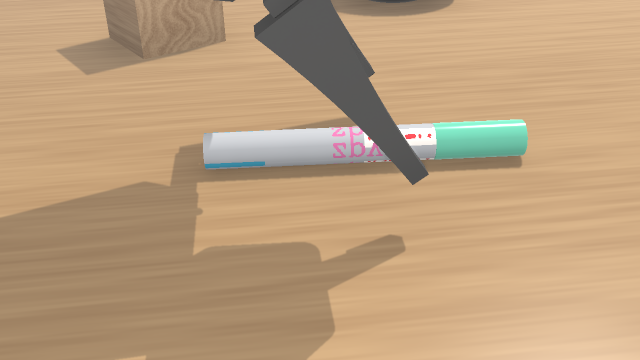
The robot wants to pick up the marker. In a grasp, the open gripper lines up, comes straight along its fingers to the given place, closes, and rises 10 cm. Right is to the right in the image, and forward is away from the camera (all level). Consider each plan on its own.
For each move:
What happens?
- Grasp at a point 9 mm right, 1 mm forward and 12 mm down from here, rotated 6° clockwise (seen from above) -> It's held firmly, and lifts cleanly.
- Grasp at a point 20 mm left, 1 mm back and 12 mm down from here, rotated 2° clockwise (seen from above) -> It's held firmly, and lifts cleanly.
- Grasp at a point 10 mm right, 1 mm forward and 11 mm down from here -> It's held firmly, and lifts cleanly.
